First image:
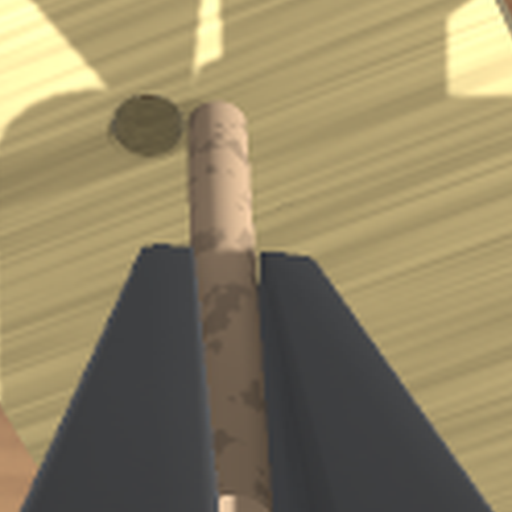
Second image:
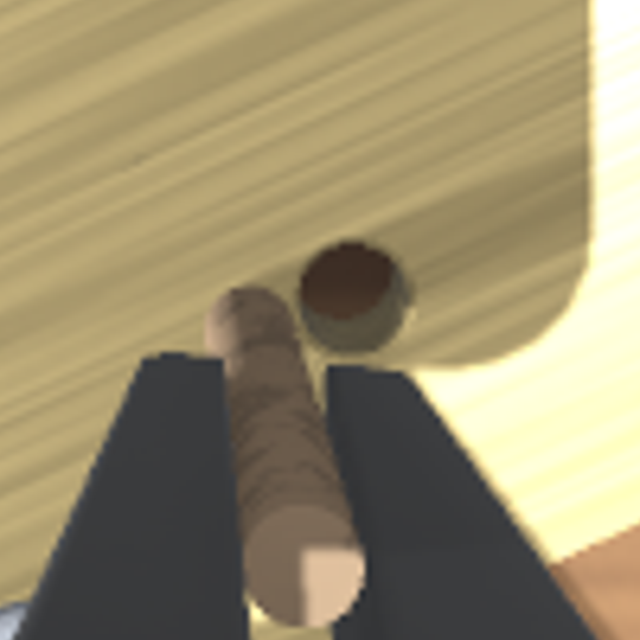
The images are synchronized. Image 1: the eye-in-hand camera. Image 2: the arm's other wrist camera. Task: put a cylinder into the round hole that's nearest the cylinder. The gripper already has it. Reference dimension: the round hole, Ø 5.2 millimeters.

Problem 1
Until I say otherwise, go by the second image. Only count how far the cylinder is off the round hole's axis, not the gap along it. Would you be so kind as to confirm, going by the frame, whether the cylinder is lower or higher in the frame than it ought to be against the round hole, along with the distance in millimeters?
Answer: Lower, 1.1 mm

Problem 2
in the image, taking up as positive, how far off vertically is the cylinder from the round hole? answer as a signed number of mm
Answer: -1.1 mm

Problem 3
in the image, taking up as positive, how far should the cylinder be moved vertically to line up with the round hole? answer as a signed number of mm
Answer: +1.1 mm

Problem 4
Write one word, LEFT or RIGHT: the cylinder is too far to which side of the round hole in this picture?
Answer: LEFT

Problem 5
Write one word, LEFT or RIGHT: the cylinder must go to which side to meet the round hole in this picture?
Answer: RIGHT
